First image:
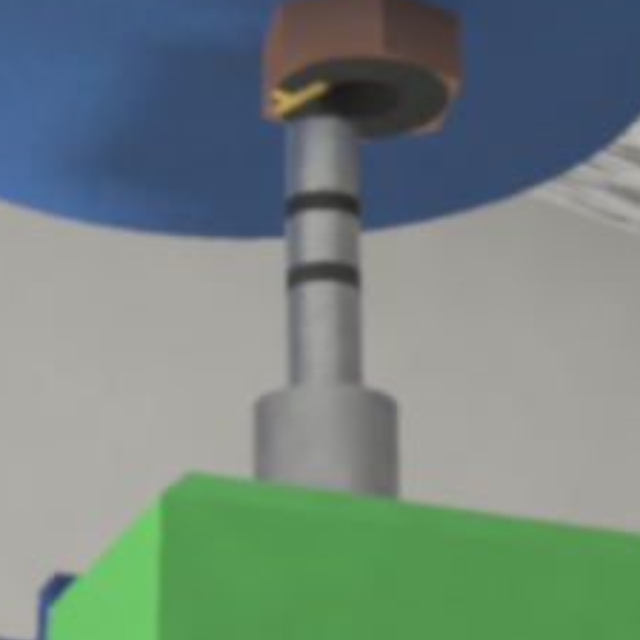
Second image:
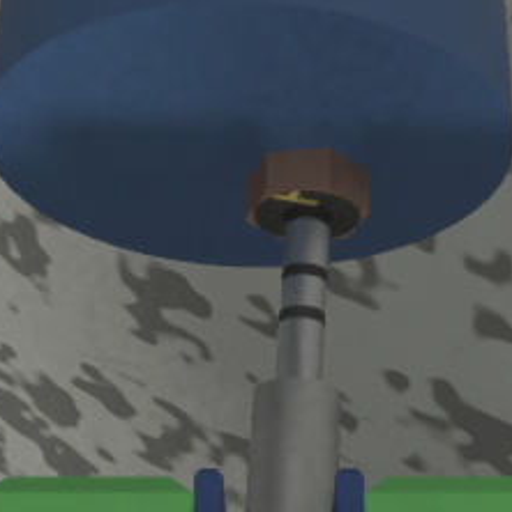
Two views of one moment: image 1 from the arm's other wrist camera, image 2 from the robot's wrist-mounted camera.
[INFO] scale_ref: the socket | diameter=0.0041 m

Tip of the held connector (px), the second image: (307, 223)
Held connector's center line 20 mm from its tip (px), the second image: (293, 474)
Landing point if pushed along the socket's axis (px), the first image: (321, 91)
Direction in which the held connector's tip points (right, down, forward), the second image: [0.06, -0.82, 0.58]

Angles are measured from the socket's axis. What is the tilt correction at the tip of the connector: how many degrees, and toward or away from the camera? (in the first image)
3° away from the camera

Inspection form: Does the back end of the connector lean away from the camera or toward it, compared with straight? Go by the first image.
The back end leans 3° away from the camera.
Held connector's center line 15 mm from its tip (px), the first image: (325, 429)
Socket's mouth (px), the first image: (360, 98)

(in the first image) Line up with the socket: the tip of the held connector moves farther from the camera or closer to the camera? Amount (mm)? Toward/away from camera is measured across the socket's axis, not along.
Farther, 0.9 mm

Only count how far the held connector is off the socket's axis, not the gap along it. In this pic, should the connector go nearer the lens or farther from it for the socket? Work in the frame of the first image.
Farther
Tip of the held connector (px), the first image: (321, 122)
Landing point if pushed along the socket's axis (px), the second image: (307, 203)
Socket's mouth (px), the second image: (307, 216)

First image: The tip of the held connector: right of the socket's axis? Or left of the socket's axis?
Left

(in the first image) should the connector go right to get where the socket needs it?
yes
